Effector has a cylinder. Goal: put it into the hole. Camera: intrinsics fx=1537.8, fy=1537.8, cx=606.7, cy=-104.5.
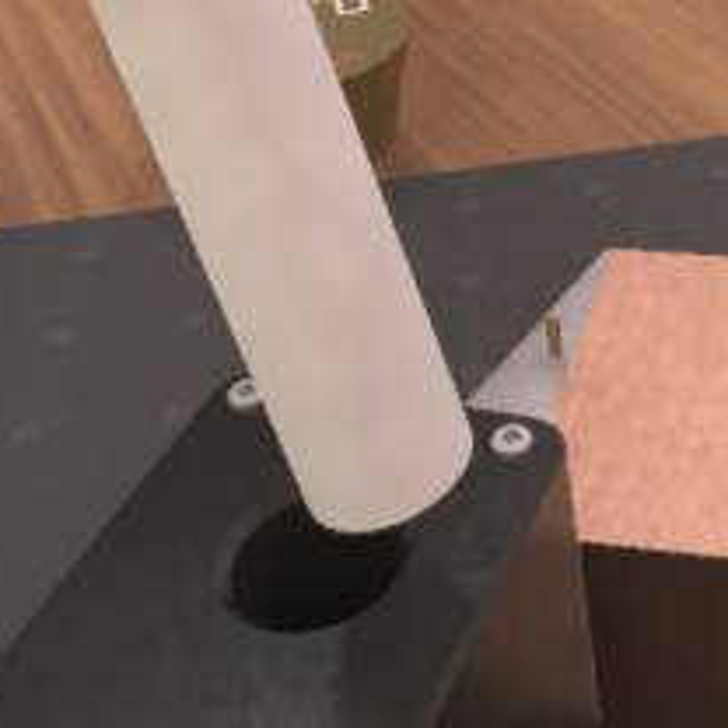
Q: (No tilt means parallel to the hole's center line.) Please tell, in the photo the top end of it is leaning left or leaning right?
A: left
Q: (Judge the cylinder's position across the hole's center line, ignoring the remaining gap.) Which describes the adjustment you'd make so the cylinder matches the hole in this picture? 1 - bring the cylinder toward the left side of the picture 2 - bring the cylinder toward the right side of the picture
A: 1
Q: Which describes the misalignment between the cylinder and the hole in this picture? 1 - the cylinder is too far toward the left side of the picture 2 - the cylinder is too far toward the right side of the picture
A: 2
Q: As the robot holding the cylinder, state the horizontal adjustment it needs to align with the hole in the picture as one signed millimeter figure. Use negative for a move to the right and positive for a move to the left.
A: +8 mm
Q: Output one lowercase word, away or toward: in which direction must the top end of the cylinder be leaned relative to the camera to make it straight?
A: toward
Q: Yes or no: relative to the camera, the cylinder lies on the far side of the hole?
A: No
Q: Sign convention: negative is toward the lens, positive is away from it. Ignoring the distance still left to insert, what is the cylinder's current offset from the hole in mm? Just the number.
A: -6
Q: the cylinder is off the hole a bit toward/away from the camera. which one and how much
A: toward, 6 mm
